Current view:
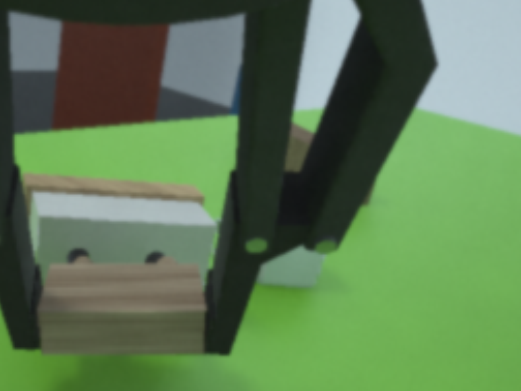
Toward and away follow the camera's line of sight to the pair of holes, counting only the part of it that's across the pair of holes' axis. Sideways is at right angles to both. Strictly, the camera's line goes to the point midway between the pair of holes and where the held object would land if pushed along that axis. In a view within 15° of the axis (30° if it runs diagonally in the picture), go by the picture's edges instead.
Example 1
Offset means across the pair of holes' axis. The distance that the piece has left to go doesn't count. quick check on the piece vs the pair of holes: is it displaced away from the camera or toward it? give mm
toward the camera, 2.8 mm
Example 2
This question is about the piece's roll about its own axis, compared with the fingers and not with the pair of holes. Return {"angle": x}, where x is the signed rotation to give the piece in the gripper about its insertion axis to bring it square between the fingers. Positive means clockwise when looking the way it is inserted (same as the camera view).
{"angle": 2}
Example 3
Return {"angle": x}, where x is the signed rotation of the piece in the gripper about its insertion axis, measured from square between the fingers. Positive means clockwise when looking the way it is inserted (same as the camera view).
{"angle": -2}
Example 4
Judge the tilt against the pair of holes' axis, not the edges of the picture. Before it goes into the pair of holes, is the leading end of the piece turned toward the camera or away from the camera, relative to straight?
away
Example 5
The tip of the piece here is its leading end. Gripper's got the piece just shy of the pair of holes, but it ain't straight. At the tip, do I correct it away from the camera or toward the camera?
Toward
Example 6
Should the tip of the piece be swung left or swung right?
It should be swung left.
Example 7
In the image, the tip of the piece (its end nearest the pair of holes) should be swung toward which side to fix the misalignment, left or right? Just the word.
left
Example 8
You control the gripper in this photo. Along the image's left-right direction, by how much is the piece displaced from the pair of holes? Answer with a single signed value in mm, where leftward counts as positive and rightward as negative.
-1.6 mm
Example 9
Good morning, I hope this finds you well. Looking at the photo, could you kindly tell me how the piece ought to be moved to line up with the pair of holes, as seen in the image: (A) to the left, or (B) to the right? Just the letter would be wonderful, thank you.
A
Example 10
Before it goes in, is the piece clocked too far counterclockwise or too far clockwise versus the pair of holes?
counterclockwise
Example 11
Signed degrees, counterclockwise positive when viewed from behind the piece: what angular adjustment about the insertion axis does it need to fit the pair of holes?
-9
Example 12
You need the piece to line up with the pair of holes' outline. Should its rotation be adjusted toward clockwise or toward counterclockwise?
It should be adjusted toward clockwise.
